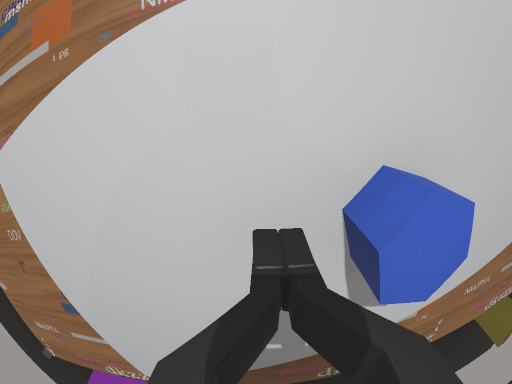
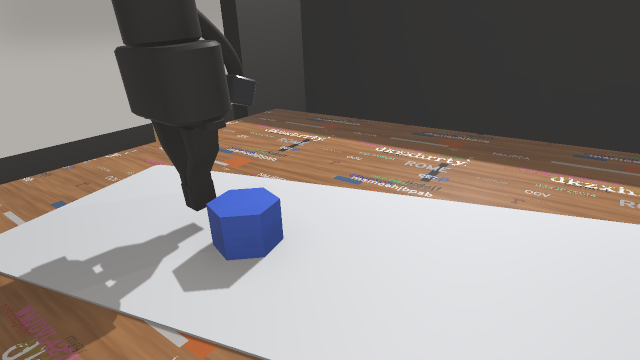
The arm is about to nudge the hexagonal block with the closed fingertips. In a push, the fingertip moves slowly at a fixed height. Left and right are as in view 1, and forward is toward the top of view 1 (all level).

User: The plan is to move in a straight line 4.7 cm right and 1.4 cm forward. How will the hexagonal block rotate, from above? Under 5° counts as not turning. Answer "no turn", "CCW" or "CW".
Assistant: CW

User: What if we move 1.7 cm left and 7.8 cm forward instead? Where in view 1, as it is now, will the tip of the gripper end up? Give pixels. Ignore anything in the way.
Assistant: [227, 29]

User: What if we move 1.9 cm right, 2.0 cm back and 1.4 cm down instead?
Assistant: [311, 268]
